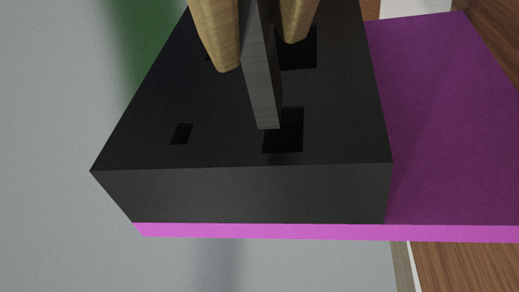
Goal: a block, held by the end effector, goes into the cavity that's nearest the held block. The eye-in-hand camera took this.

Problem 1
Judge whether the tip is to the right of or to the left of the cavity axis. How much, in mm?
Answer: 3 mm left
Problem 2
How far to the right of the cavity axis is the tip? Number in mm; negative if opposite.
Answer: -3
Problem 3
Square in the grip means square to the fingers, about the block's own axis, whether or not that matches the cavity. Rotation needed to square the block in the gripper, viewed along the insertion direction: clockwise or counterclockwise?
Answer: Counterclockwise
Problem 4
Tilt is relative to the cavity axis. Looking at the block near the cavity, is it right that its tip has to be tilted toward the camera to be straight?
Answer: Yes
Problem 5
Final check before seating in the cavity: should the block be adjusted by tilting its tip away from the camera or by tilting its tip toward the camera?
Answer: It should be adjusted by tilting its tip 4.8° toward the camera.
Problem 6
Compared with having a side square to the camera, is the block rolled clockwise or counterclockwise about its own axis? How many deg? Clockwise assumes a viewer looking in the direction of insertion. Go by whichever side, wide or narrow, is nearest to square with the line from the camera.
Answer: 12.4° clockwise
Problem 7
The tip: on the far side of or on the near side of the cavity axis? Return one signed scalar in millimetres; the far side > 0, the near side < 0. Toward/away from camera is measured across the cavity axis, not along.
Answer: -1
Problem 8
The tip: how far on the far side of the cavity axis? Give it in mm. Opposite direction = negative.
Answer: -1
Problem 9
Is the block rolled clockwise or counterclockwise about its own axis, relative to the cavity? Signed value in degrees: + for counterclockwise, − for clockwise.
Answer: 0.0
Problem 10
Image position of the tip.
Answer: [271, 109]
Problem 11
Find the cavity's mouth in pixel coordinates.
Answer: [284, 127]
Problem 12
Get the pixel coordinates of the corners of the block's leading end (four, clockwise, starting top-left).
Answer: [263, 92], [283, 91], [280, 128], [258, 129]
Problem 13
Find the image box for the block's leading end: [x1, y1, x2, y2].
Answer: [258, 91, 283, 129]
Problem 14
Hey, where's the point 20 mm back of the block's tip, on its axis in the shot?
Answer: [260, 57]
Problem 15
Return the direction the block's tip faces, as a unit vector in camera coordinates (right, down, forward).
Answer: [0.17, 0.63, 0.76]
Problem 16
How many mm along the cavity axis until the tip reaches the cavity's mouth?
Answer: 9 mm
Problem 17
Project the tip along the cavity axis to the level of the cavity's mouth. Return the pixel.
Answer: [275, 130]
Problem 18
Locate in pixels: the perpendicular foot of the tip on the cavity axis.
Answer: [280, 106]
